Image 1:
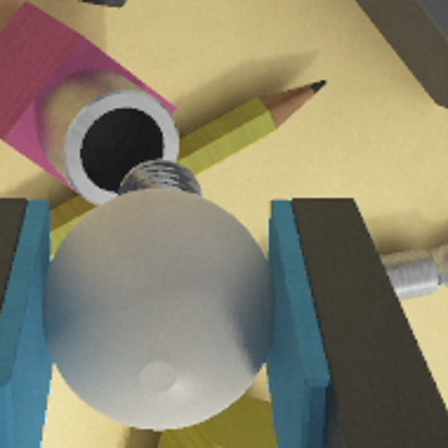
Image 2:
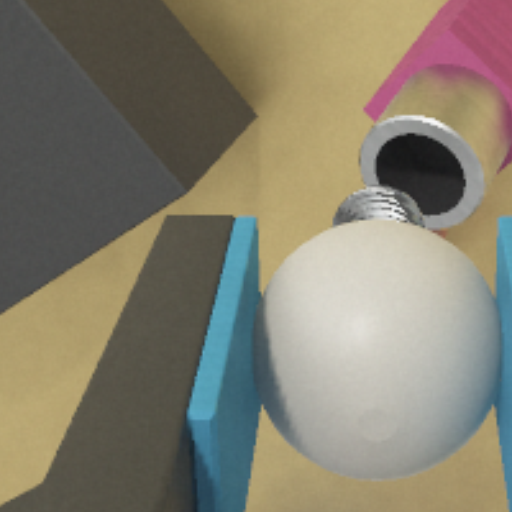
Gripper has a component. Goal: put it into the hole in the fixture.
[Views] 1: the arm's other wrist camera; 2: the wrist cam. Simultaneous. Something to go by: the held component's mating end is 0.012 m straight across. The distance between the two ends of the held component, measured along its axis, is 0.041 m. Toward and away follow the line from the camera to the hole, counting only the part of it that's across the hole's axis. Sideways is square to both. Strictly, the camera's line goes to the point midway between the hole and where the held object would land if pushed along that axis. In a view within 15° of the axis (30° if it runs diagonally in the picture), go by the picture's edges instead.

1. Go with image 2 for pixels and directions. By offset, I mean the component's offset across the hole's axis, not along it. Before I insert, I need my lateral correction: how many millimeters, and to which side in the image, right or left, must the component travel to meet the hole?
1.0 mm, right

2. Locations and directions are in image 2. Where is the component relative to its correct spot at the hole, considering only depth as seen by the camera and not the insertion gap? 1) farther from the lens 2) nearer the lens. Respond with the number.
2

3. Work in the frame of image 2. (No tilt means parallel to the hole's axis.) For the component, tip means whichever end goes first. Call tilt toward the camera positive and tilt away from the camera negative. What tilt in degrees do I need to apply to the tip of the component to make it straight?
+17°

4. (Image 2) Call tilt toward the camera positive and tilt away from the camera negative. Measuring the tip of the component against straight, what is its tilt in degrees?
-17°

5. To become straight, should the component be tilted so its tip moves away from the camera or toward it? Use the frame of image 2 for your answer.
It should be tilted so its tip moves toward the camera.

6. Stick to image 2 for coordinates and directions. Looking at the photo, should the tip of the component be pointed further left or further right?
It should be pointed further right.

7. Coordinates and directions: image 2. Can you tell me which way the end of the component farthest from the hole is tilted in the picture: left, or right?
Right
